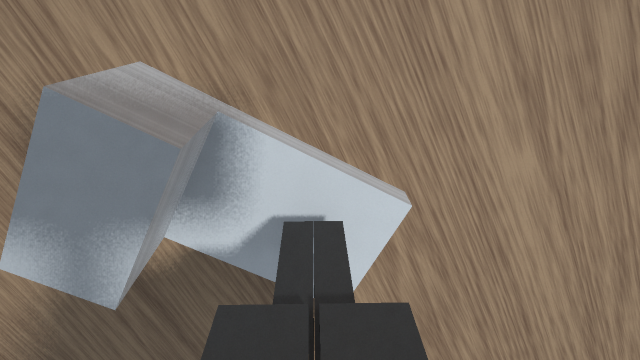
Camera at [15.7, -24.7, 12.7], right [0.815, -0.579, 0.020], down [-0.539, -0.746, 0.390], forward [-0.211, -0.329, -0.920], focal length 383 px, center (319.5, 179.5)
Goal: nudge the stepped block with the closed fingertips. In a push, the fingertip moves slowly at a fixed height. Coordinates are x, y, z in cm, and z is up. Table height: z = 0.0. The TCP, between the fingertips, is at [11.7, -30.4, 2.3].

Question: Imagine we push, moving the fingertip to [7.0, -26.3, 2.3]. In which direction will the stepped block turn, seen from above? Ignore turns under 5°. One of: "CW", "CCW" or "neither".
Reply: CW

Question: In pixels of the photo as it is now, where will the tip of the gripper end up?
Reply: [114, 235]

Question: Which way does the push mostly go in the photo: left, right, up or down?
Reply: left

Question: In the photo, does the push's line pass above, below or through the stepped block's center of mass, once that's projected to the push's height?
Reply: Below it
